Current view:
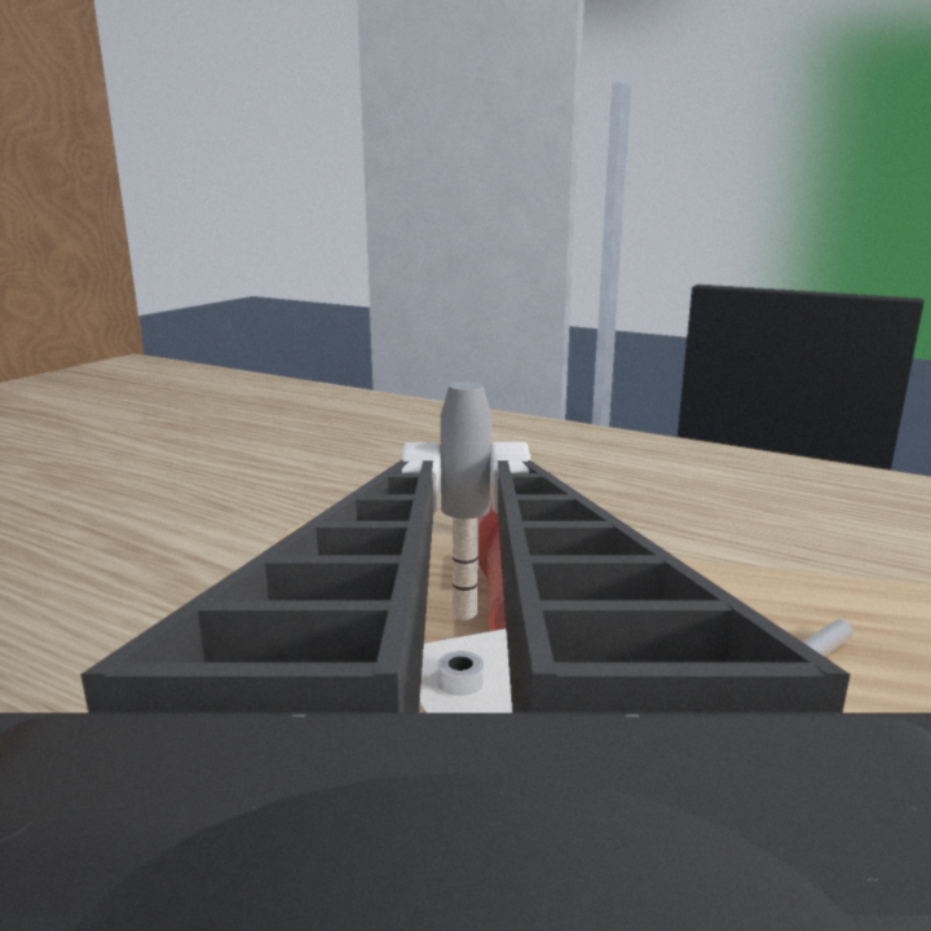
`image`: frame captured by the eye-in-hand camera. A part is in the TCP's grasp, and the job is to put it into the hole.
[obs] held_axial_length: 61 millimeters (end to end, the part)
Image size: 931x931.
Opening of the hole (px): (460, 663)
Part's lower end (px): (464, 615)
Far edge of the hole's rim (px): (460, 656)
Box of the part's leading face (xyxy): [456, 611, 473, 620]
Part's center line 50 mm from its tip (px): (465, 431)
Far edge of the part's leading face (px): (464, 611)
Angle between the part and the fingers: 90°
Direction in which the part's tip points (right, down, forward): [-0.01, 0.94, 0.34]
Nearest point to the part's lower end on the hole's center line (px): (460, 615)
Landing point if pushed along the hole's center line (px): (464, 663)
